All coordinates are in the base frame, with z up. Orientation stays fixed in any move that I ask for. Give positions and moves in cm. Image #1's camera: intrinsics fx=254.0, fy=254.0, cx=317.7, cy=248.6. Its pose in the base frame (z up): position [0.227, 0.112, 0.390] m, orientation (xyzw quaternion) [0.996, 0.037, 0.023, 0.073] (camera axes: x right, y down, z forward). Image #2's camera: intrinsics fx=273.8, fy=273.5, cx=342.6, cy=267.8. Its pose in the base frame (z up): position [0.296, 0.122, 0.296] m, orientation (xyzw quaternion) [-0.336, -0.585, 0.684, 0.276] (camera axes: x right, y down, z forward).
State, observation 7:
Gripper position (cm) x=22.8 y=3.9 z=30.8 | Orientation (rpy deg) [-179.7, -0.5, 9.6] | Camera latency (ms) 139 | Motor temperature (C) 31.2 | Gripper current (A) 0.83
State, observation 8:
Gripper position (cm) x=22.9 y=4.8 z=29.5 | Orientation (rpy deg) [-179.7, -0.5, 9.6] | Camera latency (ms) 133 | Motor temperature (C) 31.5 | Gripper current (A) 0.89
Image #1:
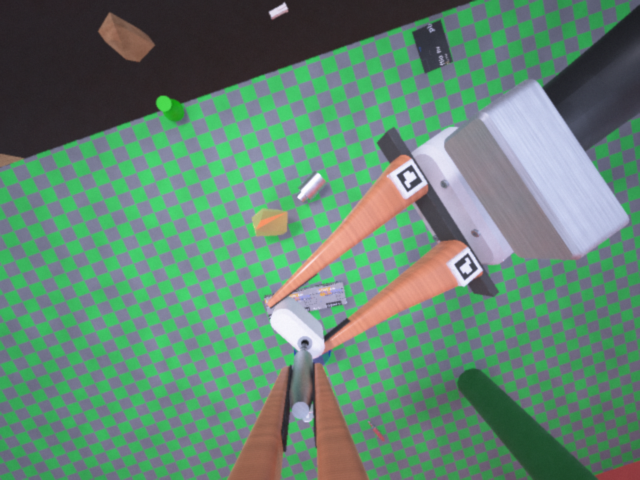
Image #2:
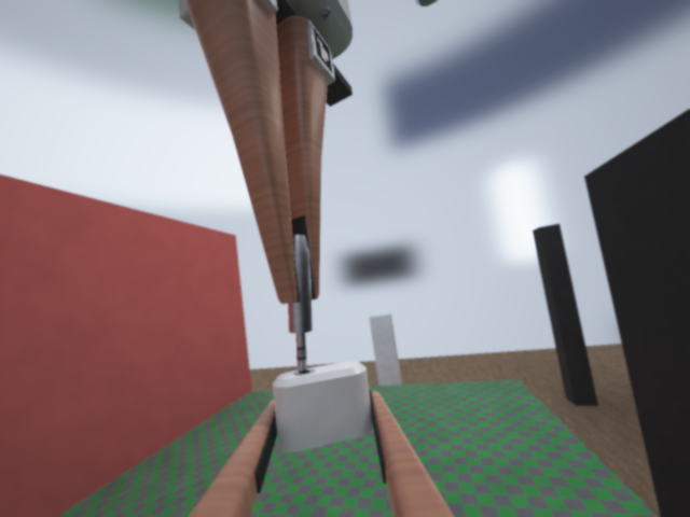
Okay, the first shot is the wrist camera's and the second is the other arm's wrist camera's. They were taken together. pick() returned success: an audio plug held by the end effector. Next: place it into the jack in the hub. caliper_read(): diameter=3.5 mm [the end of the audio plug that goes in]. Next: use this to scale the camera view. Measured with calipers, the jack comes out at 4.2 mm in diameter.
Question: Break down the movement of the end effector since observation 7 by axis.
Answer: x=0.1 y=0.9 z=-1.3
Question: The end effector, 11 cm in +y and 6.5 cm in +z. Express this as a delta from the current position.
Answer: x=0.0 y=11.0 z=6.5
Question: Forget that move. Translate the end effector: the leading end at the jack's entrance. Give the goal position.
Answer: x=22.9 y=5.0 z=29.5
